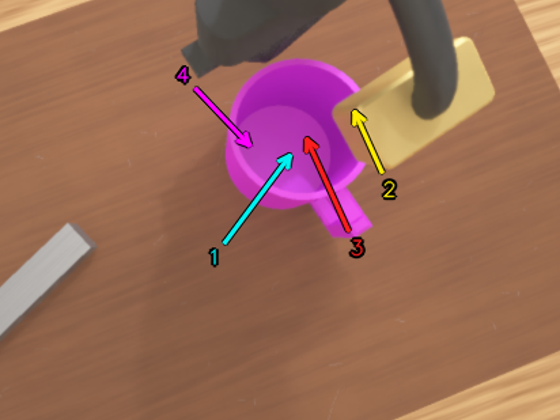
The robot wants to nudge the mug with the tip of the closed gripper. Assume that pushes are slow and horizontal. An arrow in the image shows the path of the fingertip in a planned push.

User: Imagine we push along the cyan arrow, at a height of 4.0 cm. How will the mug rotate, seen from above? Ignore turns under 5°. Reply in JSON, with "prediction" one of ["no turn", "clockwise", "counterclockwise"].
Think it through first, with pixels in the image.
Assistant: The push goes from (224, 242) to (289, 155).
In the image, it goes mostly up.
The center of mass is at (292, 152).
The push's line passes through the center of mass.
Pushing up, through the center of mass, slides it with almost no turn.
Answer: {"prediction": "no turn"}
